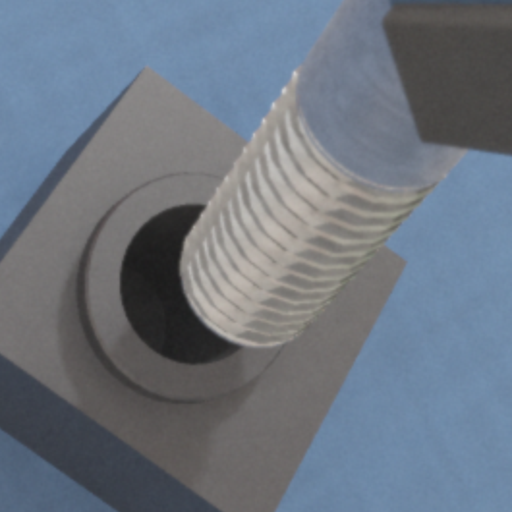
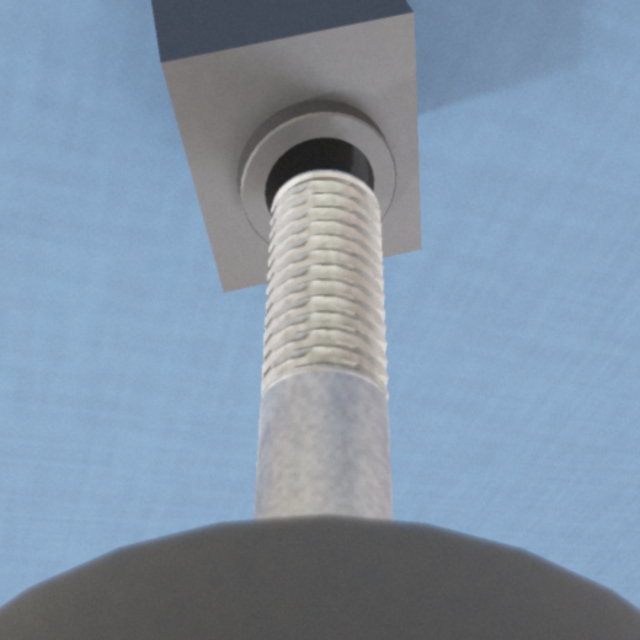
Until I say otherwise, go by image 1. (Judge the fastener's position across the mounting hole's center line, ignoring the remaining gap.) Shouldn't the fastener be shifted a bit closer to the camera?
Yes
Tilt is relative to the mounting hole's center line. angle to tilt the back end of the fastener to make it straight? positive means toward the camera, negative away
+6°
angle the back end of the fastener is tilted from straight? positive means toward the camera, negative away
-6°
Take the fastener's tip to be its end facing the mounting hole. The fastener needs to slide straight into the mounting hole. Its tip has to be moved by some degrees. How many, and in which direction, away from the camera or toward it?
6 degrees, away from the camera.
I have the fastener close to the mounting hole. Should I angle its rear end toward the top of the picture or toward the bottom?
Bottom
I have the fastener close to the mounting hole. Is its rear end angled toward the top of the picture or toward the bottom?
Top
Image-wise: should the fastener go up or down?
Up
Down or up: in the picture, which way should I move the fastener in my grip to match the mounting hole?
up
